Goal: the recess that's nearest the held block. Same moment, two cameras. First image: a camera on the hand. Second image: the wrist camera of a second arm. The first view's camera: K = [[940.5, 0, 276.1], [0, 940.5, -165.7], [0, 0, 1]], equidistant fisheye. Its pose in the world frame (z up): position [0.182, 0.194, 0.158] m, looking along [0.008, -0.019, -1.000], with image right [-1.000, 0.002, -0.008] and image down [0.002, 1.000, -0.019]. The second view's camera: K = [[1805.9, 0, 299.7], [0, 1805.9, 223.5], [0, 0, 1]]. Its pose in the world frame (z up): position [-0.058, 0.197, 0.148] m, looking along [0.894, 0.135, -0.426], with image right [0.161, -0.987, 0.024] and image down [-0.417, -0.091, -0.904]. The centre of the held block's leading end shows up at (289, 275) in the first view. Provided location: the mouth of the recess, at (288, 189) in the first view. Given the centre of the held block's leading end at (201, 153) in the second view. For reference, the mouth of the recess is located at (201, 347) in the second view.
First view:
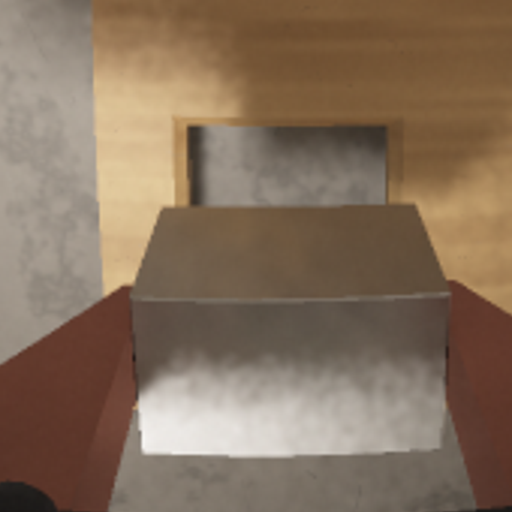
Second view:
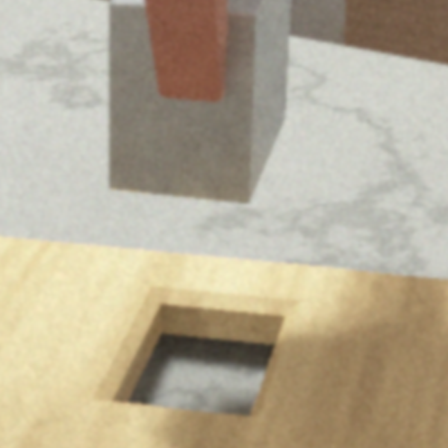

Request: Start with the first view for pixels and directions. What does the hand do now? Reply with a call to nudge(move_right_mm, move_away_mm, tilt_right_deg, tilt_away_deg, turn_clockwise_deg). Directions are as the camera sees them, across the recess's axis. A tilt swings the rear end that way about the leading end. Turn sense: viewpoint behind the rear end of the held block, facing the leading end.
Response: nudge(0.0, -0.1, 0, 1, 1)
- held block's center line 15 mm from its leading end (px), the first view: (290, 327)
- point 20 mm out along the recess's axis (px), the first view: (289, 237)
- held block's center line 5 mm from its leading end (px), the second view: (202, 121)
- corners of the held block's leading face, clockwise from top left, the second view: (159, 107), (285, 119), (249, 205), (109, 190)
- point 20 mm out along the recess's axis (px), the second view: (202, 230)
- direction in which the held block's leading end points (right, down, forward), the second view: [-0.04, 0.90, 0.43]
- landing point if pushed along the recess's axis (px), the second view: (201, 347)
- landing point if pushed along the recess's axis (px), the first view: (288, 190)
